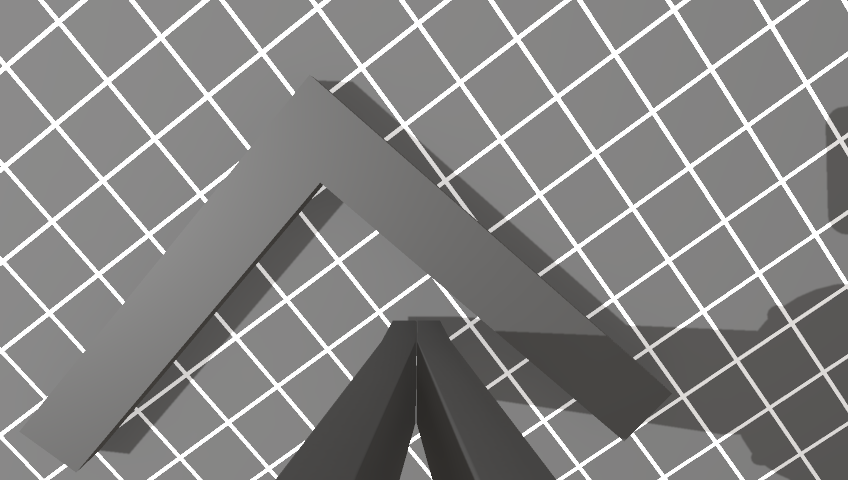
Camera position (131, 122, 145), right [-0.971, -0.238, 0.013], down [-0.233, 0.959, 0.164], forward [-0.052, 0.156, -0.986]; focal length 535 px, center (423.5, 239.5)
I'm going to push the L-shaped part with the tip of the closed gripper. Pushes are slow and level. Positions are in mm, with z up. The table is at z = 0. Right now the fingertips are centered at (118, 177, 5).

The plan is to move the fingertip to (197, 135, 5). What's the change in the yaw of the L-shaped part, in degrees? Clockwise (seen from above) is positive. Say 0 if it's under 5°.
0
